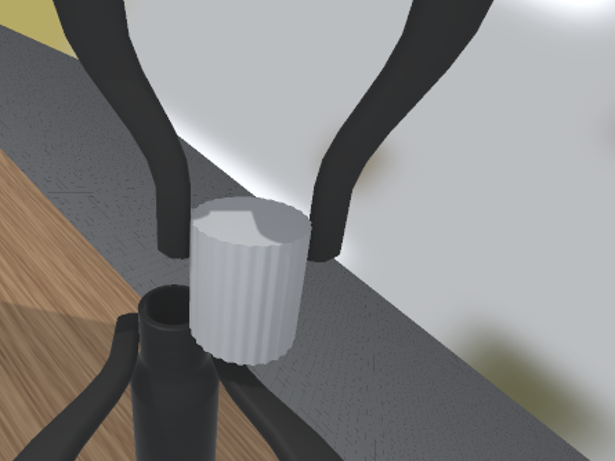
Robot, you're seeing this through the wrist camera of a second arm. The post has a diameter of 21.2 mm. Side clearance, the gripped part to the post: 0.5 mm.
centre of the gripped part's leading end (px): (241, 324)
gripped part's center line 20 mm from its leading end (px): (246, 260)
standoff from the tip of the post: 1.0 mm
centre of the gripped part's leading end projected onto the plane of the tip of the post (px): (240, 327)

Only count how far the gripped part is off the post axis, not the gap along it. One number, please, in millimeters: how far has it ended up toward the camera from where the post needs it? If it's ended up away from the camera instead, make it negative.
+8.2 mm

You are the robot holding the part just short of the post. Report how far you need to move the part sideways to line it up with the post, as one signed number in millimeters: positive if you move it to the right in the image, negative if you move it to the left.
-18.9 mm
